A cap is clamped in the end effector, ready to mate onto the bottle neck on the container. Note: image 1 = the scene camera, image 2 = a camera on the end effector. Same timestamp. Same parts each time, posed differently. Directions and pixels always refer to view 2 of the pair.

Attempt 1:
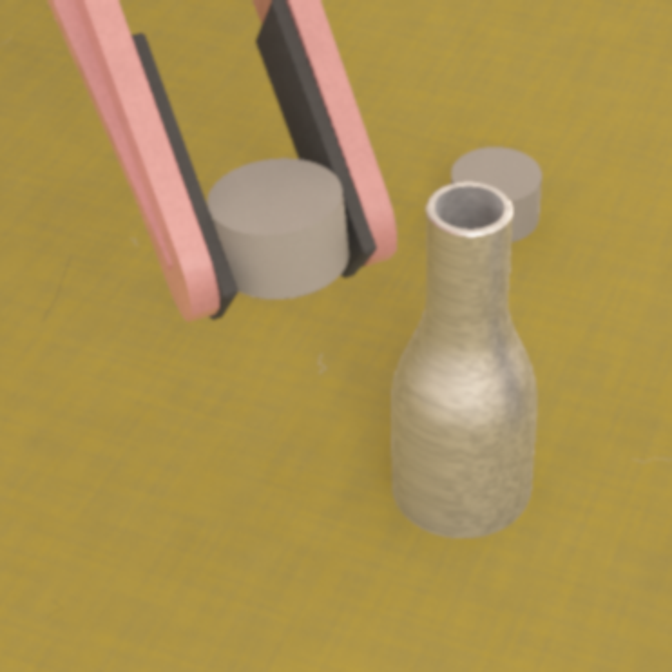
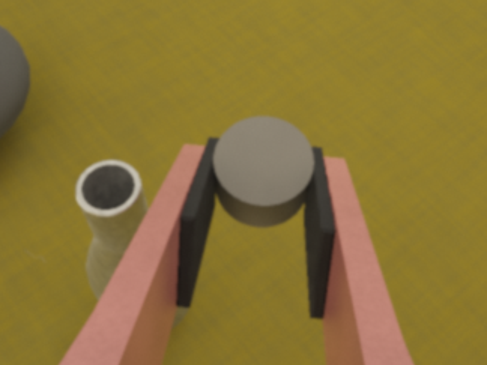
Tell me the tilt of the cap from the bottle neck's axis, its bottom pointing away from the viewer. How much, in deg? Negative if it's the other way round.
+5
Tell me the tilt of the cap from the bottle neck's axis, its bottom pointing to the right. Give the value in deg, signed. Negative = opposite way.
0
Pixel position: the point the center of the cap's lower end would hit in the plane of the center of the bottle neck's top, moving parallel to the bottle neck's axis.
(261, 189)
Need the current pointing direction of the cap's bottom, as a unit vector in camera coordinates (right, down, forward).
[-0.06, 0.44, 0.89]

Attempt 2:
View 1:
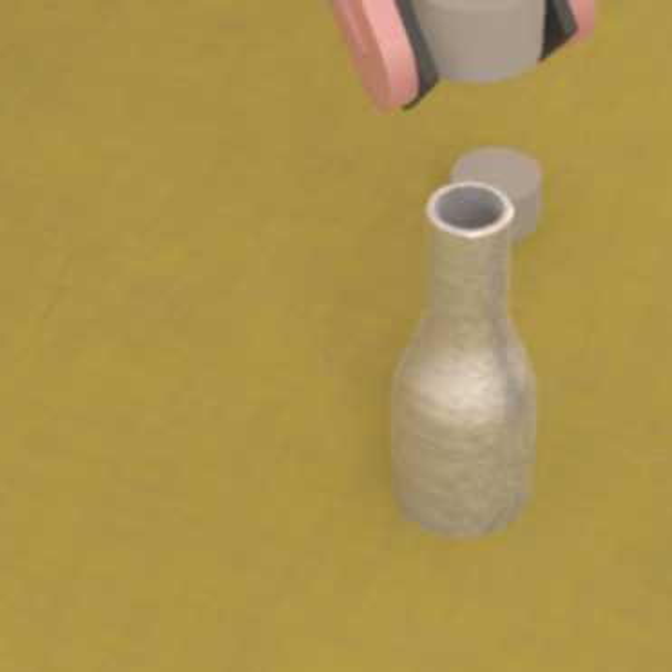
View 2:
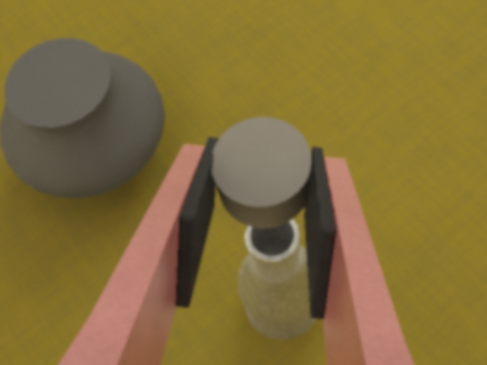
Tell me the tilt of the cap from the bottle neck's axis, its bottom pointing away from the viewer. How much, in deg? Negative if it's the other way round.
0
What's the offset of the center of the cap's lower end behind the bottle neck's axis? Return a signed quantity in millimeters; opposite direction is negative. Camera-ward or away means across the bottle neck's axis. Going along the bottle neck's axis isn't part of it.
+0.2
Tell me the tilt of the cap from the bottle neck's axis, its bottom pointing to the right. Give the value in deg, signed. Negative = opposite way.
0
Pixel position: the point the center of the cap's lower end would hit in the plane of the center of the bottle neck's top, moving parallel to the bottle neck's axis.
(272, 234)
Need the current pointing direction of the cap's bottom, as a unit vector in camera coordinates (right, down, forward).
[0.04, 0.44, 0.90]

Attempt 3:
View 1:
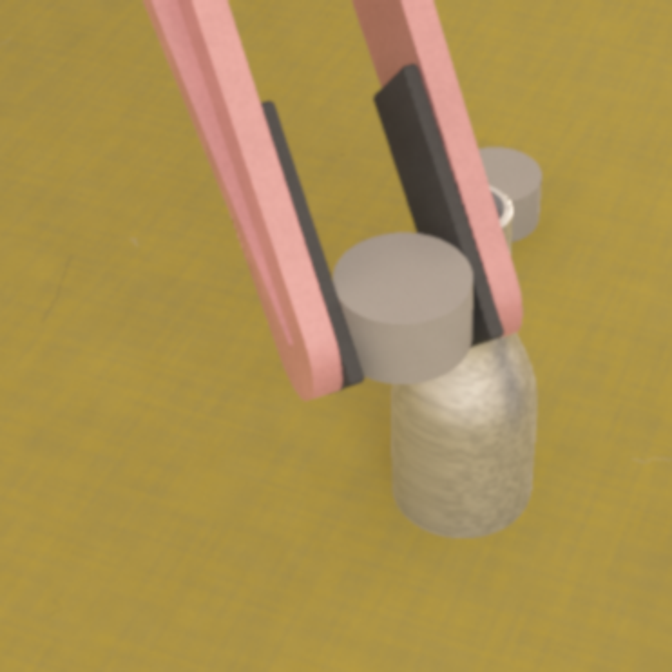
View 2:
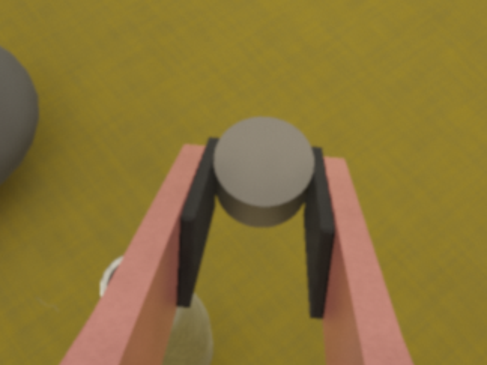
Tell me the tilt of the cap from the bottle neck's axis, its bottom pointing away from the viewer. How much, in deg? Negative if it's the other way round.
0
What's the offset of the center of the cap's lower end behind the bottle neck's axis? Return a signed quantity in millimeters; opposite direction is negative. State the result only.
+17.3
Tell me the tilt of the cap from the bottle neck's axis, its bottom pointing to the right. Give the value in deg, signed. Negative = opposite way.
-1
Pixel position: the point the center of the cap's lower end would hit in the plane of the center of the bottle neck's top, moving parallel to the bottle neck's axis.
(261, 185)
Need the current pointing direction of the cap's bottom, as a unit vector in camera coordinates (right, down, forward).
[-0.07, 0.43, 0.90]

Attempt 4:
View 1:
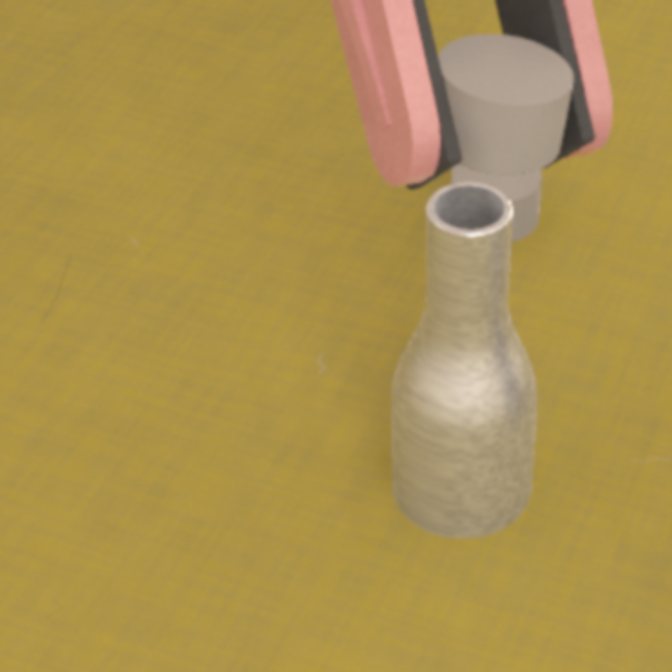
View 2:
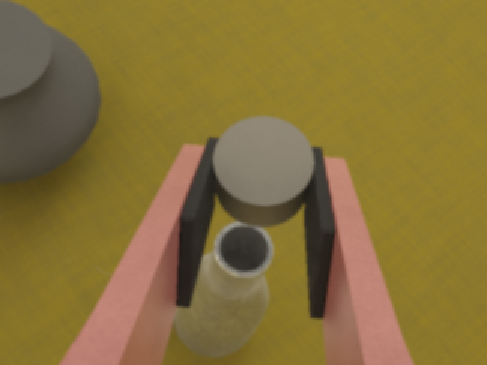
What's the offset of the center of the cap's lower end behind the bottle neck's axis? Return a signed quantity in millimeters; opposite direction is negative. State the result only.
+7.5
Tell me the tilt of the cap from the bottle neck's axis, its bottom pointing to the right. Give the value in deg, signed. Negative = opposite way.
+7
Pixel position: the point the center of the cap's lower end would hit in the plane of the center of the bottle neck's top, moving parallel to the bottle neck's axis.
(248, 217)
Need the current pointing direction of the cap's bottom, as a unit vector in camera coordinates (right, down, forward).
[-0.06, 0.44, 0.89]

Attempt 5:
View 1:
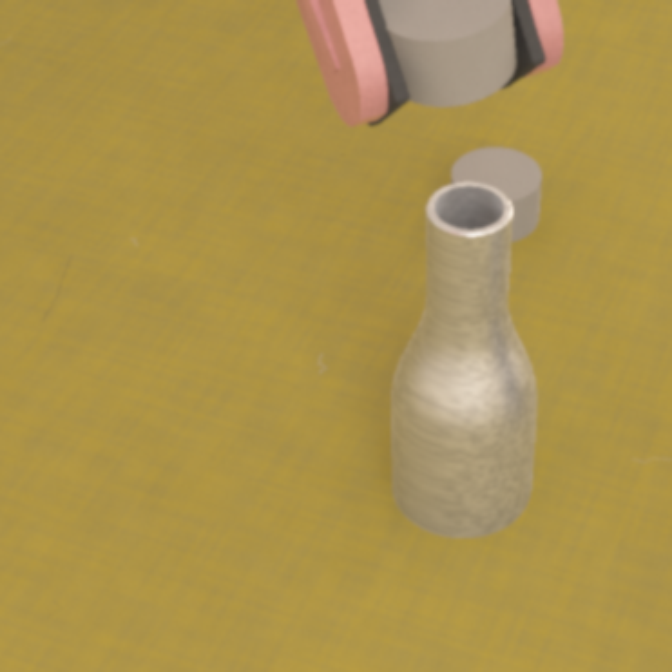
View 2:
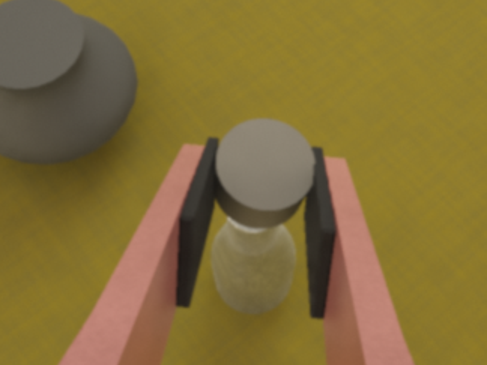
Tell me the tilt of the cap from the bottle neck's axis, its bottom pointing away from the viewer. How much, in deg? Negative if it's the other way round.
+1
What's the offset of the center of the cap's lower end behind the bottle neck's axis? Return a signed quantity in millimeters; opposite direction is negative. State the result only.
-4.4
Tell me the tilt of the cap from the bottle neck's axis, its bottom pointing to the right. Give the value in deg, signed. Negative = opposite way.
-7
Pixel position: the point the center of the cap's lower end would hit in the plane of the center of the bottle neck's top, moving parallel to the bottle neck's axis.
(258, 223)
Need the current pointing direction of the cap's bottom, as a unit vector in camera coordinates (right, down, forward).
[-0.16, 0.39, 0.91]

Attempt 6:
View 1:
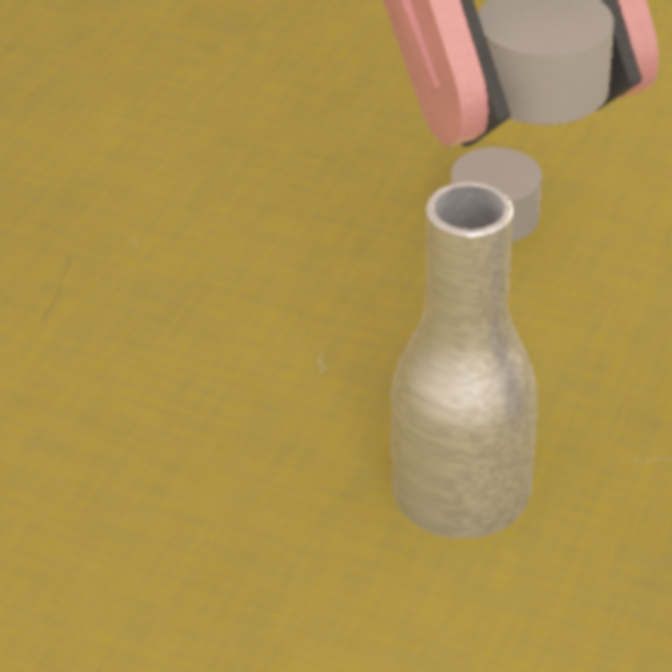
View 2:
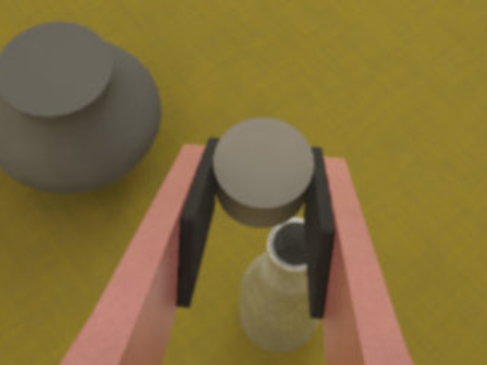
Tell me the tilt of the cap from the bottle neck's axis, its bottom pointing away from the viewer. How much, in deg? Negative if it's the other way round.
+2
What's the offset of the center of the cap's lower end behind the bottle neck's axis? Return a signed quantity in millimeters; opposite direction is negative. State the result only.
+3.3
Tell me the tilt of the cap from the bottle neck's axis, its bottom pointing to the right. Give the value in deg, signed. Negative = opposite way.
0
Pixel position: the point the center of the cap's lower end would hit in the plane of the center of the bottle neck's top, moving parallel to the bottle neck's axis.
(258, 223)
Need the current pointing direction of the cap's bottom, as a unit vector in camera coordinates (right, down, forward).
[-0.07, 0.42, 0.91]
